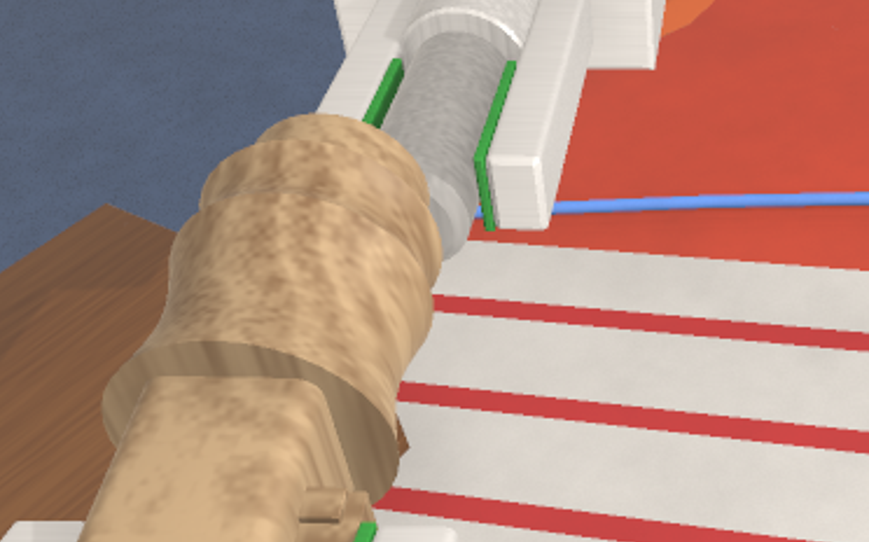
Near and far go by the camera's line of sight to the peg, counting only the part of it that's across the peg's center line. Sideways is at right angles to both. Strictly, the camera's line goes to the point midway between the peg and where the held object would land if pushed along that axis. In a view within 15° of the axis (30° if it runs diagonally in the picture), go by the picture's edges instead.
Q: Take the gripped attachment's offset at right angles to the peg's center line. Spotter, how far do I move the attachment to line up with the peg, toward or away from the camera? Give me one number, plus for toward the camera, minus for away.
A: -5 mm
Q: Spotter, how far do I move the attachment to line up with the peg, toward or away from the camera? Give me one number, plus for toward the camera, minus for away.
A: -5 mm
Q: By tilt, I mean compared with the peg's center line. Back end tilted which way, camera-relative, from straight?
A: Away from the camera.
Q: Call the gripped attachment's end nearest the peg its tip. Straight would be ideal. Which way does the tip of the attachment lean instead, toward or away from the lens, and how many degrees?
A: Toward the lens, 3°
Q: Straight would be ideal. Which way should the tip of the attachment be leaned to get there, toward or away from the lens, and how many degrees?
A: Away from the lens, 3°
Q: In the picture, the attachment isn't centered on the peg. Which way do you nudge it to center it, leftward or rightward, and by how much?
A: Rightward, 10 mm
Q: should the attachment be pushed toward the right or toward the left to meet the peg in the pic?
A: toward the right
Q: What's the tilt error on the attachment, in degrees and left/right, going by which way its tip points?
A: 4° left
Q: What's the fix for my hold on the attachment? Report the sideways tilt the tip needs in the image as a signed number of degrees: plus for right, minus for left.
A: 4°
